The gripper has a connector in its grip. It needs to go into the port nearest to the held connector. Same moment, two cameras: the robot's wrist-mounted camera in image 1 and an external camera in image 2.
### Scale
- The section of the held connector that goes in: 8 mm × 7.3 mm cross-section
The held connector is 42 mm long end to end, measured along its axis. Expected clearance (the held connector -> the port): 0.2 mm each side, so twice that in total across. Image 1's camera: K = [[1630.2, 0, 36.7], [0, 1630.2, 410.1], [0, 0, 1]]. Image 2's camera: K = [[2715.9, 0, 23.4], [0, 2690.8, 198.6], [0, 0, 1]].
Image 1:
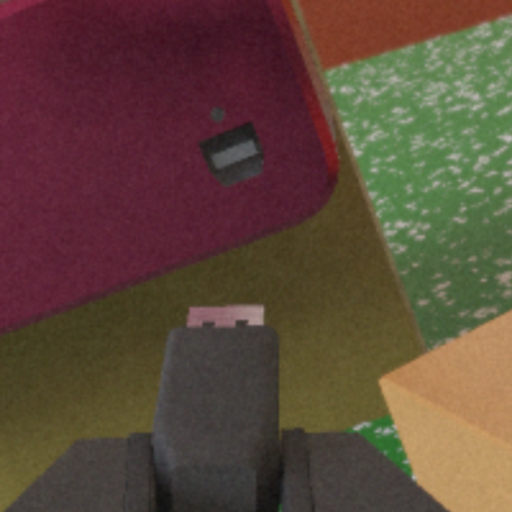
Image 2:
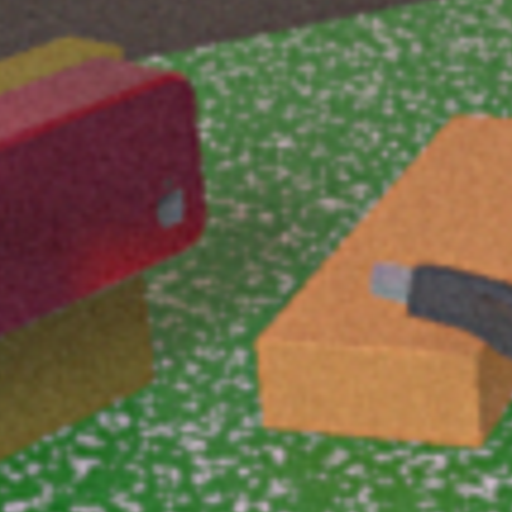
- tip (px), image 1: [227, 336]
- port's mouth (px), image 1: [234, 155]
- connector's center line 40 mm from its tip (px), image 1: [215, 495]
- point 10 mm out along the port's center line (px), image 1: [232, 173]
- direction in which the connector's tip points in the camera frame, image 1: [0.13, -0.39, 0.91]
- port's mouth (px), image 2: [170, 208]
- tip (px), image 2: [381, 278]
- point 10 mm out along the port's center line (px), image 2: [200, 216]
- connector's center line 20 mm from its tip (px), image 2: [452, 297]
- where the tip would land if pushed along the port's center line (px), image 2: [170, 223]
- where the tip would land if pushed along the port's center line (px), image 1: [239, 179]
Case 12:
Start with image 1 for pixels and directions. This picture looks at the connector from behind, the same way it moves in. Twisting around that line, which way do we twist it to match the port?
Counterclockwise.
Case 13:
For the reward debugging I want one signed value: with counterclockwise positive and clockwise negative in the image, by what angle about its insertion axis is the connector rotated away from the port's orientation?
-20°
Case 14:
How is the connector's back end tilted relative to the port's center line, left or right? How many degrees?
0°
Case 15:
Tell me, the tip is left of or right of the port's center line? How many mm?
right, 1 mm
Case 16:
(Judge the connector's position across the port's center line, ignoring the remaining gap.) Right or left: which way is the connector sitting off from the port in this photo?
right
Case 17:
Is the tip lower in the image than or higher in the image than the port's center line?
lower
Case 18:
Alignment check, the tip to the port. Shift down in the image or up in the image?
up
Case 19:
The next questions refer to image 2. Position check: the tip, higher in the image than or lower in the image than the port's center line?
lower
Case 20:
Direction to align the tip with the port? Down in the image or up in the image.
up
